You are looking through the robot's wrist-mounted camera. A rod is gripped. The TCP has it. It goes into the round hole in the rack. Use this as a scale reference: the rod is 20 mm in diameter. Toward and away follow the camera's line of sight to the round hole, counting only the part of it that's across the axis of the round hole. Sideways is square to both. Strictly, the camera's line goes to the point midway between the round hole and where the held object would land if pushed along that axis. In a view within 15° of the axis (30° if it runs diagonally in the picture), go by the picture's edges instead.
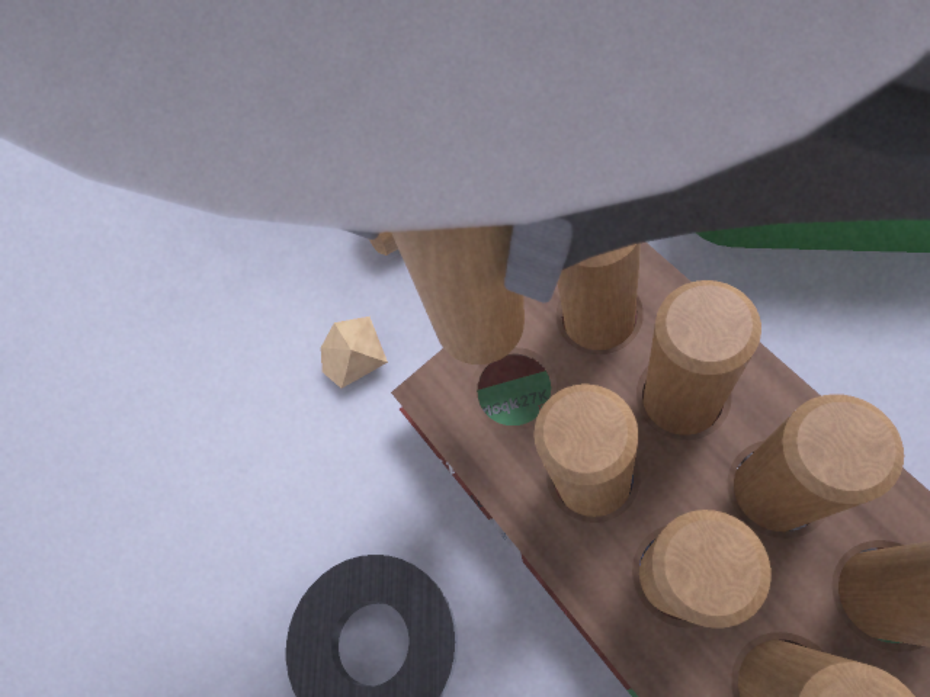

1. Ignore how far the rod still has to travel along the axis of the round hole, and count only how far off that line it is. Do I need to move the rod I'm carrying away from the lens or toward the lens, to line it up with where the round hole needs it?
I need to move it toward the lens.
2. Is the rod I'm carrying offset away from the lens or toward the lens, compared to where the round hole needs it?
It's offset away from the lens.
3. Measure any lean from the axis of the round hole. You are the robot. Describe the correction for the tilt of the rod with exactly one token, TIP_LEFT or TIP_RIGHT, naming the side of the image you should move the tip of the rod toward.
TIP_RIGHT
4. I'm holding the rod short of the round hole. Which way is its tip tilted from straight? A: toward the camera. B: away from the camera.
B
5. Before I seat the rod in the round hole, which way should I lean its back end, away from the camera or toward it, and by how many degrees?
Away from the camera, by 5 degrees.
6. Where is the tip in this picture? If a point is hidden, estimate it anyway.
(479, 323)
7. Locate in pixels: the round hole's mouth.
(513, 388)
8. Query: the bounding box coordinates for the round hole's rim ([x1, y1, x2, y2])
[476, 352, 550, 424]
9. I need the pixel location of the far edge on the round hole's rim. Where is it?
(497, 356)
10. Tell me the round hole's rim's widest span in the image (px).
75
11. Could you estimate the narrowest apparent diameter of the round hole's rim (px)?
71
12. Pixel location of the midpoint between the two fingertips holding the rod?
(448, 242)
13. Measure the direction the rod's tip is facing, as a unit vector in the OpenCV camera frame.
[0.09, 0.28, 0.96]
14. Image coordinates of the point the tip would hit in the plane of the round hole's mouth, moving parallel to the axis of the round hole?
(507, 379)
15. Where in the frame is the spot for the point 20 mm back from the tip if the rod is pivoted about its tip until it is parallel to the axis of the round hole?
(461, 287)
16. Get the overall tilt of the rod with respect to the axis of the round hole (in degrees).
7
